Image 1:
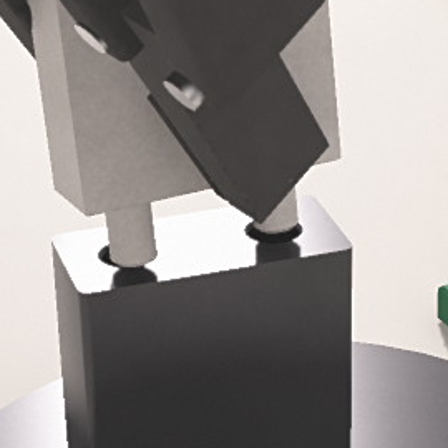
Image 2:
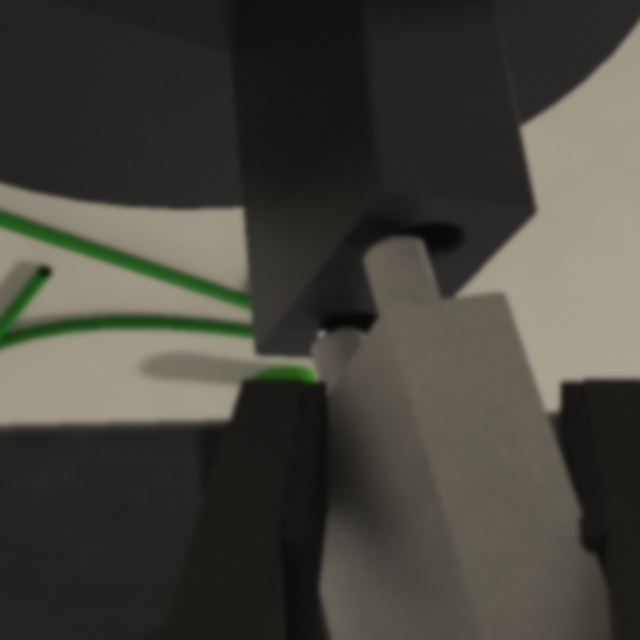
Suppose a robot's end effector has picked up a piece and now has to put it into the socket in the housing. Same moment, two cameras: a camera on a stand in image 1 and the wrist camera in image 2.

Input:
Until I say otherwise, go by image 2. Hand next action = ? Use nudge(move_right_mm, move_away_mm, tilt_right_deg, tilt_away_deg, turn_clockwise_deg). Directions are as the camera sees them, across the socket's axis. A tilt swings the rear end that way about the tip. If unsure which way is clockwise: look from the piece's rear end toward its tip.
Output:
nudge(2.7, 1.5, -8, -2, 6)

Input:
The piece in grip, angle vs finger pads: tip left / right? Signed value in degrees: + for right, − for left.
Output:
-17

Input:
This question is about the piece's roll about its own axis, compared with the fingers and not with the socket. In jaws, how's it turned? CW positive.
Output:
+20°

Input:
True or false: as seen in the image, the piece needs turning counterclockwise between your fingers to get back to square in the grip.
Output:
True
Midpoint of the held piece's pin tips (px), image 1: [206, 243]
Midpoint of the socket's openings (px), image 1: [201, 241]
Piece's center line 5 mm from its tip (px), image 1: [202, 208]
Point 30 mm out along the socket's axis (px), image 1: [194, 36]
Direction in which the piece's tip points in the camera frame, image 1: [0.08, 0.92, 0.39]
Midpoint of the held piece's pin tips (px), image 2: [362, 295]
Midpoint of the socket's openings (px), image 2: [387, 286]
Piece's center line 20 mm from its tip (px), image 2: [415, 475]
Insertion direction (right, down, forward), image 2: [-0.14, -0.83, 0.54]
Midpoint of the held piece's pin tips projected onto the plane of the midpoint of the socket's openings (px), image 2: [361, 283]
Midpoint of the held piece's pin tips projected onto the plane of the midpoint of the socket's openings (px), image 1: [206, 252]

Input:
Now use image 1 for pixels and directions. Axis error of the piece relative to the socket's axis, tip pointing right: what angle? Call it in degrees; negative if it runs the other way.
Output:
+4
